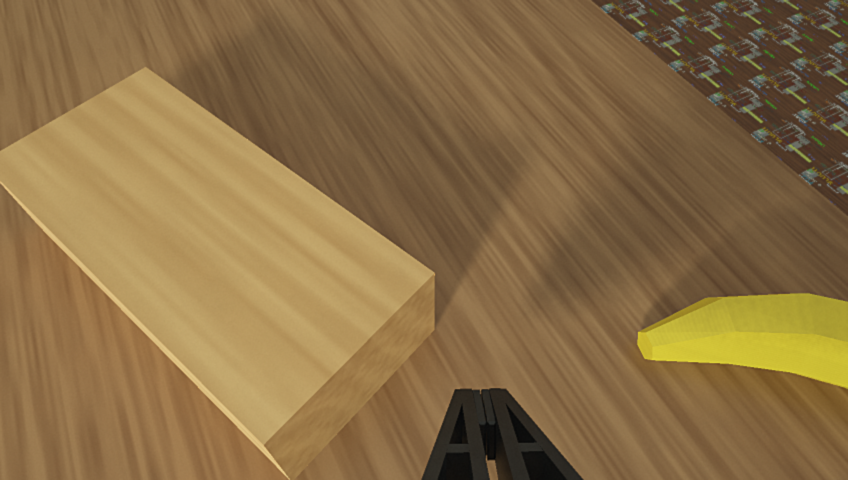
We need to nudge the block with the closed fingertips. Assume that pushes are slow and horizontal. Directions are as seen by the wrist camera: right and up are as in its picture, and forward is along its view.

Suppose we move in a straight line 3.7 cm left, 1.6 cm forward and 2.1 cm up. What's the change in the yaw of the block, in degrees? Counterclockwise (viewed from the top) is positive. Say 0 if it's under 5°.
0
